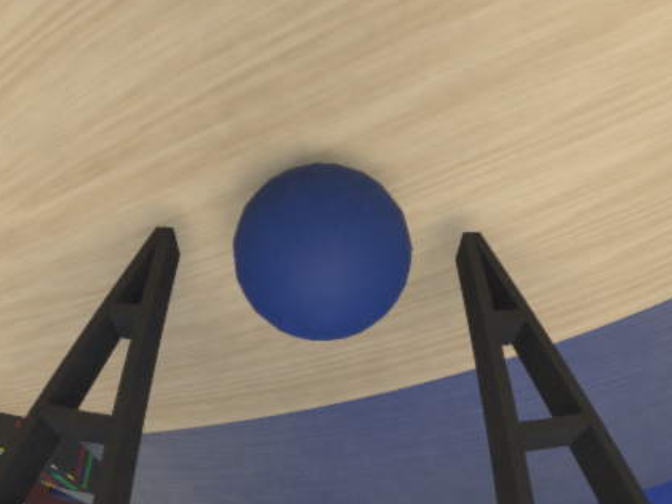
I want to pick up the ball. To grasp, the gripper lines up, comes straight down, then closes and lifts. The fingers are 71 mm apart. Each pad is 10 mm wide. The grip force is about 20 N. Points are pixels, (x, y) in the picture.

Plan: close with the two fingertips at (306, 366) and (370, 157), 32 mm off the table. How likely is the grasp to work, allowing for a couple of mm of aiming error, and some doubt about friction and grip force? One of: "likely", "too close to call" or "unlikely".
too close to call
